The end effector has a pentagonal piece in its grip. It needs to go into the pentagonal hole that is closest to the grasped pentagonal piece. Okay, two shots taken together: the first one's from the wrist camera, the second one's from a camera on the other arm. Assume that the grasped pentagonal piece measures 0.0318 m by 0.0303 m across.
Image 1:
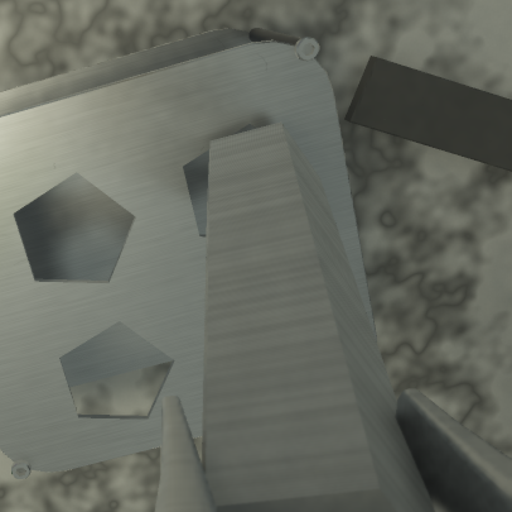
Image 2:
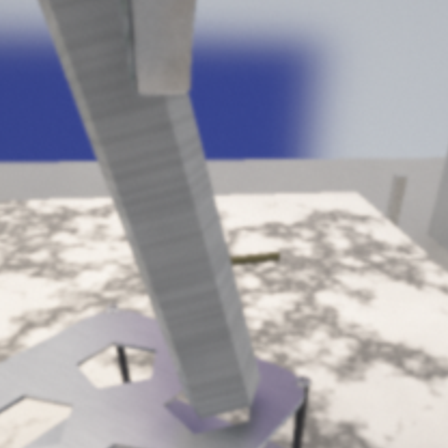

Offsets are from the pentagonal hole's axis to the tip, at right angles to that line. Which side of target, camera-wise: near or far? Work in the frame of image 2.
Far.
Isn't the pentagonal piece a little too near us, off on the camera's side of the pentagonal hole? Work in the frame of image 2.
No
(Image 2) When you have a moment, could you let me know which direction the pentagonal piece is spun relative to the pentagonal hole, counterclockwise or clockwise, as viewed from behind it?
Clockwise
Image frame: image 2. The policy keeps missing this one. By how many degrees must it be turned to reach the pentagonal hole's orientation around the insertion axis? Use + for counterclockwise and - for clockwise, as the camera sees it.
14°
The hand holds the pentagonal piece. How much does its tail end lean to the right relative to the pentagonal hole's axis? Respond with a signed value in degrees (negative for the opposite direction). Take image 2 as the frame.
-13
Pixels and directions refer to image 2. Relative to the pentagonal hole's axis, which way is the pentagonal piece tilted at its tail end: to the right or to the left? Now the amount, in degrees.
Left, 13 degrees
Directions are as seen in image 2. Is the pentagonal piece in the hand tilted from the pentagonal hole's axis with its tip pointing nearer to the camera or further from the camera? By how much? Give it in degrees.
Nearer, 5 degrees
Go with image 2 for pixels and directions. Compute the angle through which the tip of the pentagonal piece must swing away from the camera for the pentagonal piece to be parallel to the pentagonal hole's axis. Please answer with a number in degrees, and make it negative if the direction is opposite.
+5
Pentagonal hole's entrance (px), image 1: [242, 187]
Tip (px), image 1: [257, 175]
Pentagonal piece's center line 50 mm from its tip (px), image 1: [270, 263]
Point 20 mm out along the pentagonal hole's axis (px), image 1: [262, 209]
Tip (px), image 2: [223, 394]
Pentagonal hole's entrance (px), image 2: [210, 403]
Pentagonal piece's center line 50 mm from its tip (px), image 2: [186, 275]
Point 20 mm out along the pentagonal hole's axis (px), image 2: [208, 363]
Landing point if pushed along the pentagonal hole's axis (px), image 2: [223, 402]
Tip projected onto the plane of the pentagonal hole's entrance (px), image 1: [253, 171]
